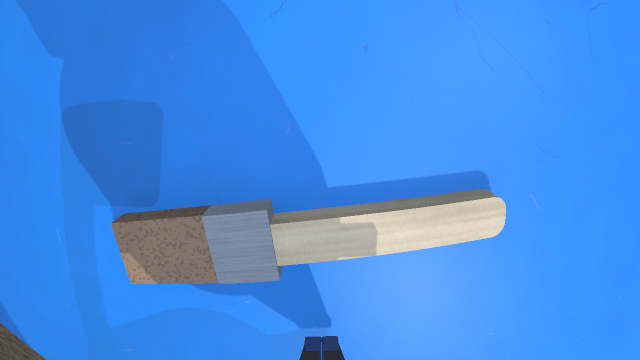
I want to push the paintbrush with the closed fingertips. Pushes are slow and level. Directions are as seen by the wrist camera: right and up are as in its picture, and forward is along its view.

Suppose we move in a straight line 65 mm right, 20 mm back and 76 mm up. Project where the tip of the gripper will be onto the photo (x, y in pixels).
[482, 179]

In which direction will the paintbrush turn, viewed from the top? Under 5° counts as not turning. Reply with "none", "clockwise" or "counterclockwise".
counterclockwise
